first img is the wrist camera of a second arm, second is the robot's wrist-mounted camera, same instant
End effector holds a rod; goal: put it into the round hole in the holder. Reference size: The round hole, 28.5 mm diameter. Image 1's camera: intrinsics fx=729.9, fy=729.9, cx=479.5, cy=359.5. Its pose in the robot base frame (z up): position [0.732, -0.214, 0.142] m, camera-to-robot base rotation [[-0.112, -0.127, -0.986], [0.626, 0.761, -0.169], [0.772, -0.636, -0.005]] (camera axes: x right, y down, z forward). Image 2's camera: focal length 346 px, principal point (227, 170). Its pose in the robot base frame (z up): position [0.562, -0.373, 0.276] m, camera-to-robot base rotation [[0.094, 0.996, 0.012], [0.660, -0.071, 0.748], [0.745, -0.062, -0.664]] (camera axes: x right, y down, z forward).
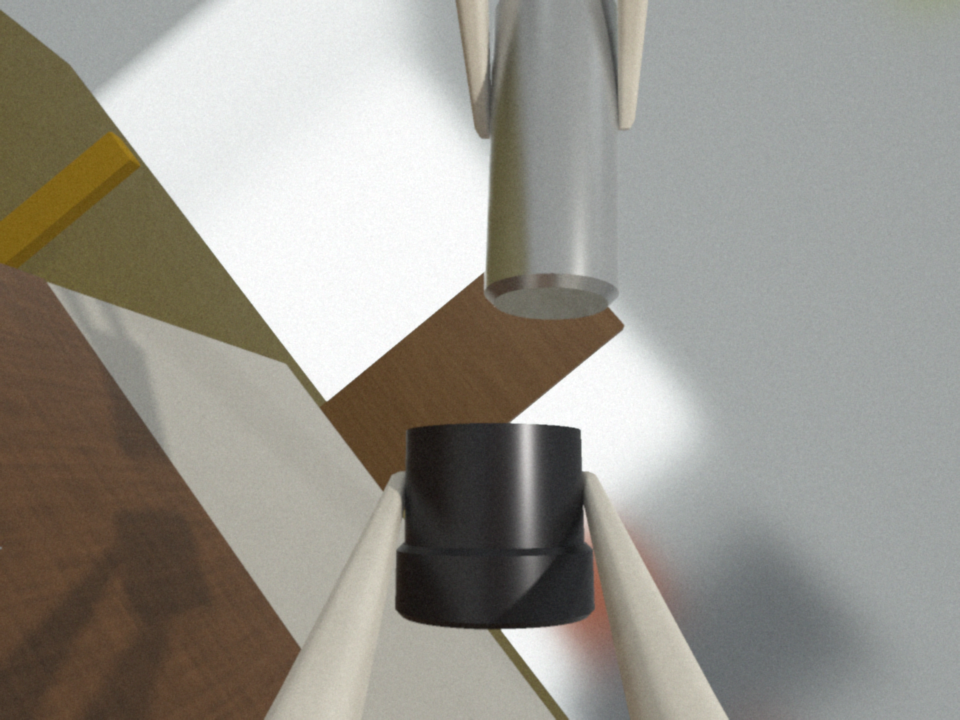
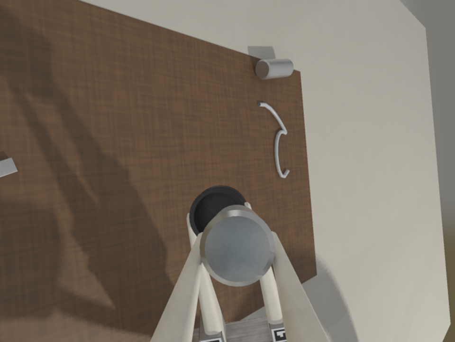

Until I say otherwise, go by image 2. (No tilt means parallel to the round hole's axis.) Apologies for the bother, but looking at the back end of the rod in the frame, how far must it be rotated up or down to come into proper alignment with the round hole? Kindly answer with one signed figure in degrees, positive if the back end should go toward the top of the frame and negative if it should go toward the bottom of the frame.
-2°
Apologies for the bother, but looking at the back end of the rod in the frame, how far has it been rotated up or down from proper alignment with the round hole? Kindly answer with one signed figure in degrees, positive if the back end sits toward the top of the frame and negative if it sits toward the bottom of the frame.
+2°
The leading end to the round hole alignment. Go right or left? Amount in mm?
12 mm left
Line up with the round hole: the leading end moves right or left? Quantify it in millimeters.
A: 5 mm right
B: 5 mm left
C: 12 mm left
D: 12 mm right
C
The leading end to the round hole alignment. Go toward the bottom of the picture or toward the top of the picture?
Up
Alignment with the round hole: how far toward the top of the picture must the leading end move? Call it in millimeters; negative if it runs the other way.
+4
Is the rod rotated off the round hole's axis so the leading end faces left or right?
Left
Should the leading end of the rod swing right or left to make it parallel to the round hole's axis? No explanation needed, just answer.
Right
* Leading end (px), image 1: (550, 304)
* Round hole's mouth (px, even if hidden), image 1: (493, 431)
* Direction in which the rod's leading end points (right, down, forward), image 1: [-0.03, 0.98, -0.21]
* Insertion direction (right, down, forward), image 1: [0.00, 0.98, -0.18]
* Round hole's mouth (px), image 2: (217, 216)
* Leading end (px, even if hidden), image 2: (236, 229)
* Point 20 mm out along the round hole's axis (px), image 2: (214, 220)
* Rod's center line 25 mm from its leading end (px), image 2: (237, 235)
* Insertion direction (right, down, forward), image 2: [0.06, 0.04, 1.00]
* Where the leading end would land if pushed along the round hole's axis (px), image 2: (238, 224)
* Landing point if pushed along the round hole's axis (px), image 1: (553, 428)
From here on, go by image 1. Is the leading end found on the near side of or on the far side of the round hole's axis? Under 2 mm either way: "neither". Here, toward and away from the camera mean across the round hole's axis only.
Near side
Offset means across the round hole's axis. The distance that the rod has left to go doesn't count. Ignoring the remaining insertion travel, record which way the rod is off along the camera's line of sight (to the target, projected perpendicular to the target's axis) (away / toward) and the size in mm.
Toward, 6 mm
